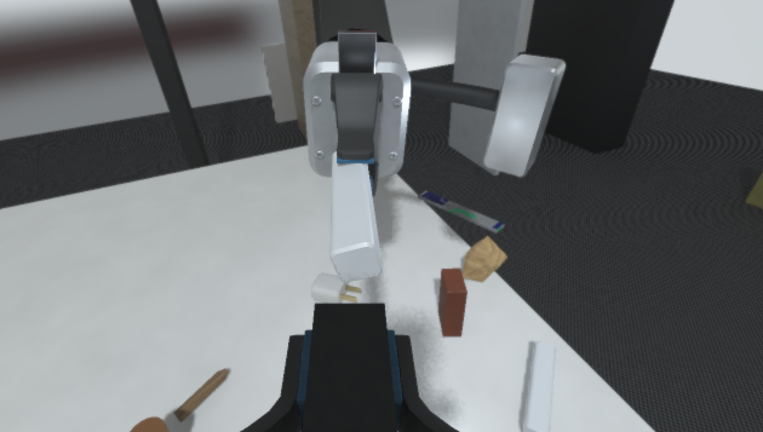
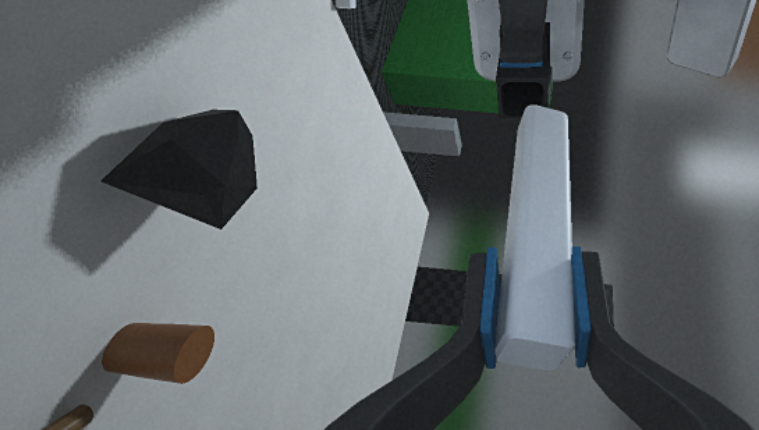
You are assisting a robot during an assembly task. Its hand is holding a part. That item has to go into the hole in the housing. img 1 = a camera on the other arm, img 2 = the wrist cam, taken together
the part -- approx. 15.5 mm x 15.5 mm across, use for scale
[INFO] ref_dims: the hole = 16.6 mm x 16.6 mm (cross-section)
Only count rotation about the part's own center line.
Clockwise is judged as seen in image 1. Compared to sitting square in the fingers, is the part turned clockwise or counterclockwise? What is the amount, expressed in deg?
Counterclockwise, 17.1 degrees
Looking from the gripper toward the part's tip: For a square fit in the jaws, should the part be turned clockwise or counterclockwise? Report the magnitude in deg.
Counterclockwise, 17.1 degrees
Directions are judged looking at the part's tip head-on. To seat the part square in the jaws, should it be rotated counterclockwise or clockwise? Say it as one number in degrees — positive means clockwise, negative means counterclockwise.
17.1
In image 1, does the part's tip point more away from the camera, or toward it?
Toward
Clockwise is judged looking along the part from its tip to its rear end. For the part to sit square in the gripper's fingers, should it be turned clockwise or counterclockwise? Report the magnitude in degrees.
Clockwise, 17.1 degrees
